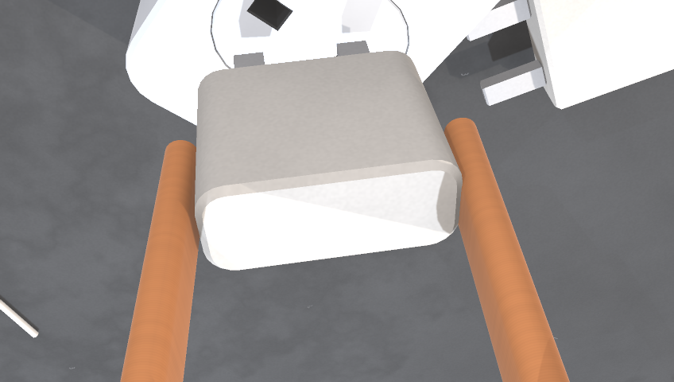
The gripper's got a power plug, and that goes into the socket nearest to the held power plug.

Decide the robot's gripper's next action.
Tilt the power plug's rear end 2° to the left, pivoting on its tip. Roll it 41° clockwise, as seen from its rear end. Move the power plug 2.9 mm to the right and 1.6 mm nearer to the camera. Then slide it straight in.
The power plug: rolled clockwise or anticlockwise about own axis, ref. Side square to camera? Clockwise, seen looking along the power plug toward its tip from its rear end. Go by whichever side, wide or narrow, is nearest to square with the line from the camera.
Clockwise
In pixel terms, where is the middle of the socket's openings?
[311, 38]
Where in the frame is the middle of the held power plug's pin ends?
[300, 54]
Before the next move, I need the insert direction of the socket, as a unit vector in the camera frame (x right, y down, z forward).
[-0.09, -0.64, 0.76]
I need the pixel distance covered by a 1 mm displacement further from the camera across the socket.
4.2
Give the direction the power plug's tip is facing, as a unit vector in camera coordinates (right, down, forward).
[-0.13, -0.64, 0.76]
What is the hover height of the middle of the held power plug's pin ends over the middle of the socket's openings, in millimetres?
3.7
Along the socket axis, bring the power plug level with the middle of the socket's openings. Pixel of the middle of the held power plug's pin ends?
[299, 46]
